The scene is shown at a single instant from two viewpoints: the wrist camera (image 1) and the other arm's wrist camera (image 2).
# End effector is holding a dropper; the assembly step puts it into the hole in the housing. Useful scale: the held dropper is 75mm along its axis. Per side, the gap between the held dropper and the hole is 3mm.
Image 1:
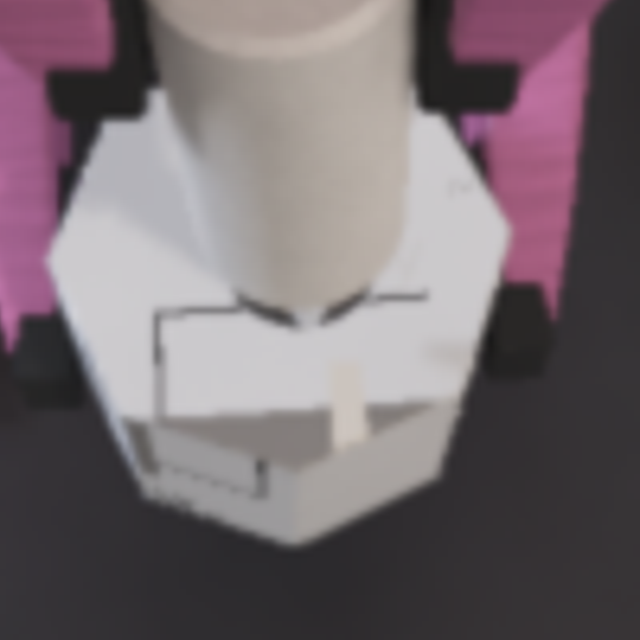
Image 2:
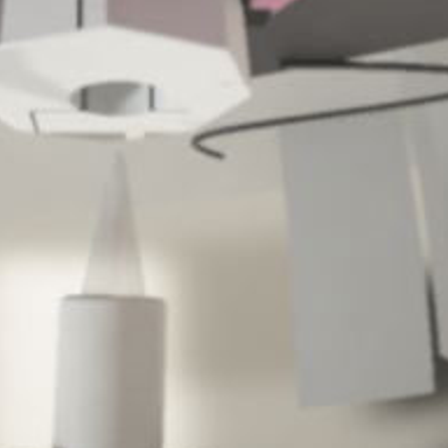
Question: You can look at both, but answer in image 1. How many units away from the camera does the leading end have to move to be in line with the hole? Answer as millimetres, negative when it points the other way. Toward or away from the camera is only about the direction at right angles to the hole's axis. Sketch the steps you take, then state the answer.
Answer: Image 1: leading end at (309, 318), hole at (300, 255)
Image 2: leading end at (118, 153), hole at (118, 99)
Let g be the gap along the axis, d the offset away from image 1's camera, and s the offset to the right in image 1
s ≈ 1.1 mm
In image 1 it looks -6.8 mm out along the axis: 0.39 g + 0.92 d - 0.01 s = -6.8
In image 2 it looks 10.2 mm out along the axis: 0.93 g - 0.36 d + 0.04 s = 10.2
Solving: g = 6.9 mm, d = -10.3 mm
Final answer: 10.3
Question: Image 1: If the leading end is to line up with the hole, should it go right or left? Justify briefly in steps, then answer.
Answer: Leading end at (309, 318), hole at (300, 255)
Gap along the axis ≈ 6.9 mm
Pushed straight in, it lands at (308, 340)
Its miss has a component of 9.5 px right
Scale that way ≈ 9.0 px/mm
Offset = 9.5 / 9.0 = 1.1 mm
Final answer: left
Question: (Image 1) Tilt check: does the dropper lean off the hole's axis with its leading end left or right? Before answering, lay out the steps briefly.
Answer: Leading end at (309, 318)
50 mm back along its center line: (290, 99)
If it were straight, that would be at (313, 98)
The difference has a component of 23.6 px left
At about 12.56 px/mm, that's 23.6 / 12.56 = 1.9 mm
Its rear end leans asin(1.9 / 50) = 2° that way, so its leading end points right
Final answer: right
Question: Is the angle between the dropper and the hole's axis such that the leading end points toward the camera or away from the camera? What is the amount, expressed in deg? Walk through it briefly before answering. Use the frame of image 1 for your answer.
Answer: If it were straight, the dropper would be seen about 21° from end-on
It's seen about 20° from end-on
Its rear end leans 21 - 20 = 1° toward the camera, so its leading end points away from the camera
Final answer: 1° away
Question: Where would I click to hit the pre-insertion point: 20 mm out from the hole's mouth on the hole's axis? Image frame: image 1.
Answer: (301, 179)
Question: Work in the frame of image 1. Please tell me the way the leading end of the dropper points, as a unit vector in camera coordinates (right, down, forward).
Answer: [0.07, 0.49, 0.87]
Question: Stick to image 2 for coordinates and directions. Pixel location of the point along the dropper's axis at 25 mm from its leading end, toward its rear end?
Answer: (113, 284)
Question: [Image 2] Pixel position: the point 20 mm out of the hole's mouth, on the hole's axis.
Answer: (119, 209)
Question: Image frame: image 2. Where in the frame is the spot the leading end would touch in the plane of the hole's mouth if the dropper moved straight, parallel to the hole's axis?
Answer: (118, 119)
